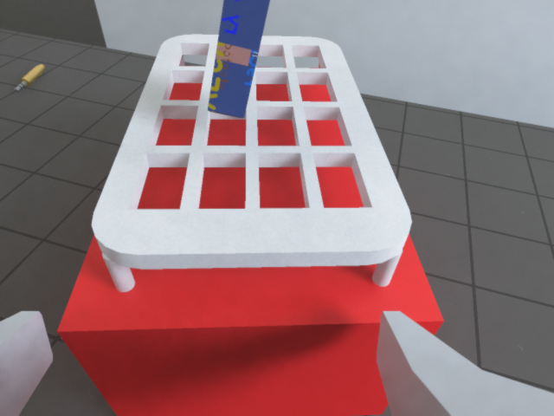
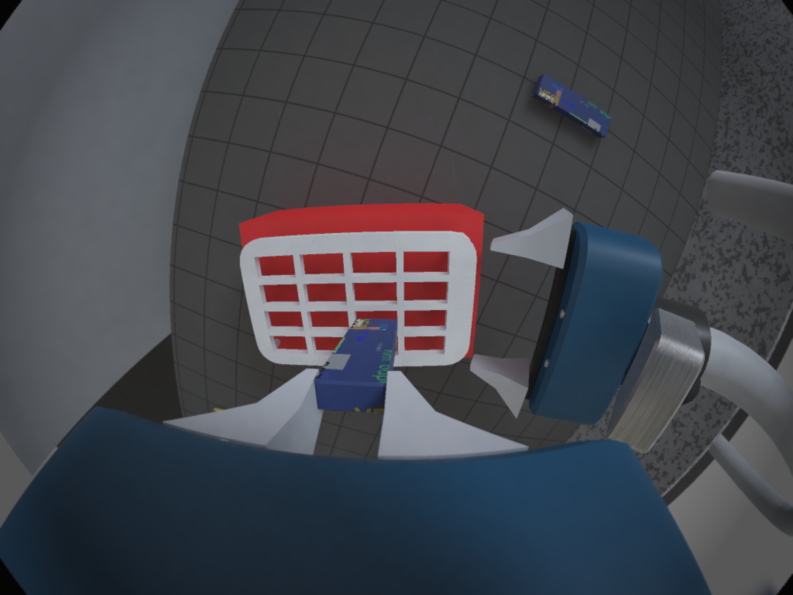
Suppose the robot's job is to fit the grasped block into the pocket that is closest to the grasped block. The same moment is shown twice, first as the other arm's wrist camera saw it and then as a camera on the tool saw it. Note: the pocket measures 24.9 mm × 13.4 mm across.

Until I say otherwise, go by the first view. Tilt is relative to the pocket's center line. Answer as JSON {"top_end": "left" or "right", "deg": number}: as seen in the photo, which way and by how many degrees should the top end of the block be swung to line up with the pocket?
{"top_end": "left", "deg": 12}
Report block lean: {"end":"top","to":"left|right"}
{"end":"top","to":"right"}
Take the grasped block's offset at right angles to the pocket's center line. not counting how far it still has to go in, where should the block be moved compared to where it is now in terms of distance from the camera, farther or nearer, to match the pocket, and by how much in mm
farther, 1 mm
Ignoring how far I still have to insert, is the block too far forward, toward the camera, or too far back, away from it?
It's too far forward.
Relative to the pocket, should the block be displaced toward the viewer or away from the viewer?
Away from the viewer
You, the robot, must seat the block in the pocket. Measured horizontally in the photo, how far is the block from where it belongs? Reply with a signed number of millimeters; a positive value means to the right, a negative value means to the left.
+1 mm
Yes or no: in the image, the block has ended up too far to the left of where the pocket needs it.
No
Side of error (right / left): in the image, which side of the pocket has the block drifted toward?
Right
